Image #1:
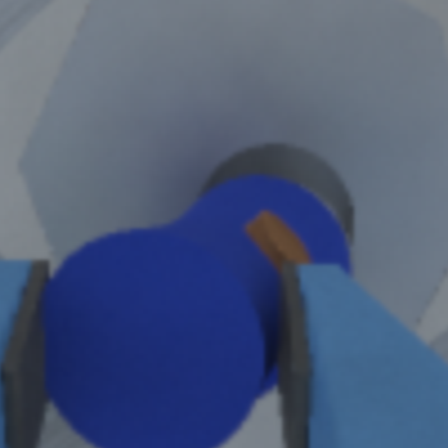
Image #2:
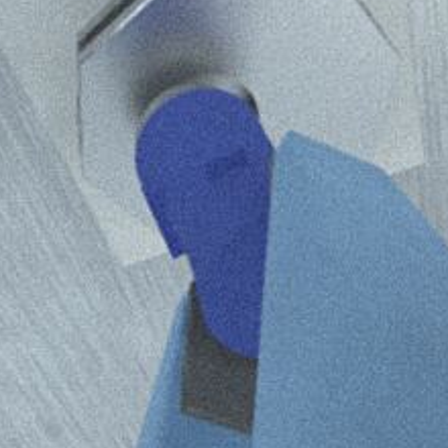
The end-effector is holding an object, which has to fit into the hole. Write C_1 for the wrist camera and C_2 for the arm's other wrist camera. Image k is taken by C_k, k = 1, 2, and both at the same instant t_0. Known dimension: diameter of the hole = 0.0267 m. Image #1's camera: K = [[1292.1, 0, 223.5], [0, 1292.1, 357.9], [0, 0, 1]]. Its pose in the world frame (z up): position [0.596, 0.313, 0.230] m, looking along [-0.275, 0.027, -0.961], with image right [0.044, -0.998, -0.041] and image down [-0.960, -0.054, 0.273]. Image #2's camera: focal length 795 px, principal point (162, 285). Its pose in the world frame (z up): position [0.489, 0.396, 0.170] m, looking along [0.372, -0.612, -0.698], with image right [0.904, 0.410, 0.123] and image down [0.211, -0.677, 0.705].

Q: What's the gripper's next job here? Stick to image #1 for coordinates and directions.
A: Swing the object's rear end 13.6° to the right, pivoting on its tip. Shift the object 4.3 mm toward the top of the picture. Then slide it straight in.
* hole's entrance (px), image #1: (274, 224)
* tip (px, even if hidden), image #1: (274, 257)
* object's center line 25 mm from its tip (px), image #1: (233, 287)
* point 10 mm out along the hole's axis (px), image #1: (274, 235)
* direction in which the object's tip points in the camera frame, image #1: [0.28, -0.25, 0.93]
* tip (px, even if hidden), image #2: (189, 137)
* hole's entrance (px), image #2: (202, 125)
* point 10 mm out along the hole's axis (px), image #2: (209, 151)
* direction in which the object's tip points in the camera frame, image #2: [-0.22, -0.53, 0.82]
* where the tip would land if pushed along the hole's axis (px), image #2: (185, 121)
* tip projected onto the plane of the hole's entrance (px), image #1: (274, 249)

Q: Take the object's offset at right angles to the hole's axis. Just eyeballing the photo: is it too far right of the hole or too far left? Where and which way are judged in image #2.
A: It's too far left.

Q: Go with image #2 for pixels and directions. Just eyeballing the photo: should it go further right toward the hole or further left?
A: It should go further right.
